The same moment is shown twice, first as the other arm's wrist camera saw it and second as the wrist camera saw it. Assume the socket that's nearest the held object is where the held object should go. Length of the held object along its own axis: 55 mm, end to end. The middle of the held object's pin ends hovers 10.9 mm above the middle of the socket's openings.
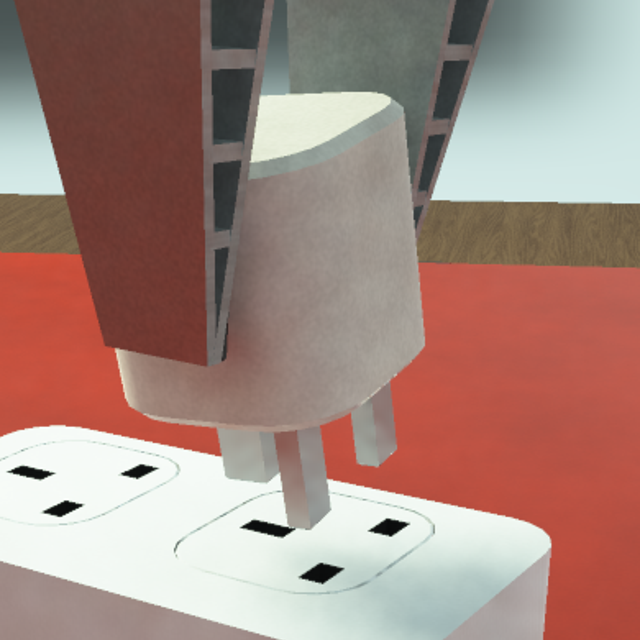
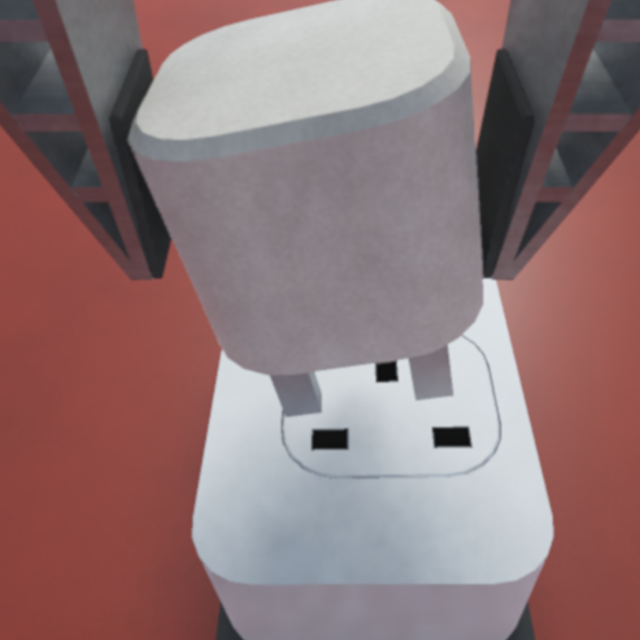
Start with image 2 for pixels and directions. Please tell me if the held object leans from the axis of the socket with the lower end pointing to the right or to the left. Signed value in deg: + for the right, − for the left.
8
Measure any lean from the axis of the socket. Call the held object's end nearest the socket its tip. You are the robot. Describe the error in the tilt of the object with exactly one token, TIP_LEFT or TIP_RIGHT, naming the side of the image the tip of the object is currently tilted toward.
TIP_RIGHT
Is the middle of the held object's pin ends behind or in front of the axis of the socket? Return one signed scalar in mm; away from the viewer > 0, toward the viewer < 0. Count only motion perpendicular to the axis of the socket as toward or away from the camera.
0
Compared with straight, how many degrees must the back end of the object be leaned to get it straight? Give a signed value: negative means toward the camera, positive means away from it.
-4°
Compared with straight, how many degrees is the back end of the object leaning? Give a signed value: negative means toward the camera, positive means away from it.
+4°
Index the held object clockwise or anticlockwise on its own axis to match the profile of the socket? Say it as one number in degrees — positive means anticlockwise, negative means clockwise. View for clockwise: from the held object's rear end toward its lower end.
-1
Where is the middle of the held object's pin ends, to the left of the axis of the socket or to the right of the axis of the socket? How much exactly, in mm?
4 mm left
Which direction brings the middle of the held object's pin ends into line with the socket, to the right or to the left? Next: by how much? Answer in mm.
4 mm right
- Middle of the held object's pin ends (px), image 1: (292, 482)
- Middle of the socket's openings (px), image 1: (306, 537)
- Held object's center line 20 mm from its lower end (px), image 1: (275, 364)
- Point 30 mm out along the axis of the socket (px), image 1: (307, 359)
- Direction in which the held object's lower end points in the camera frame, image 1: [0.16, 0.85, 0.51]
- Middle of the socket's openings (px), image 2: (387, 395)
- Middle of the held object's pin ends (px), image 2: (366, 359)
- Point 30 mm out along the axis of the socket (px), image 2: (389, 282)
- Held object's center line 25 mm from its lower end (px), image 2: (339, 249)
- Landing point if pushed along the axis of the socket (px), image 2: (367, 395)
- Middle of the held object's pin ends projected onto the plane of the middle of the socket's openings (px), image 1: (292, 545)
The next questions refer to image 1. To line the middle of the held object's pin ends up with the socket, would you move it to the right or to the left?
Right
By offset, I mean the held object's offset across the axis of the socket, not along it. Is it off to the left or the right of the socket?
left
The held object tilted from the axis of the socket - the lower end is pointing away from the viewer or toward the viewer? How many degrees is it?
5° away
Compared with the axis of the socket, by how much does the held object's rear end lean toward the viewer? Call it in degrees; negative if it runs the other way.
5
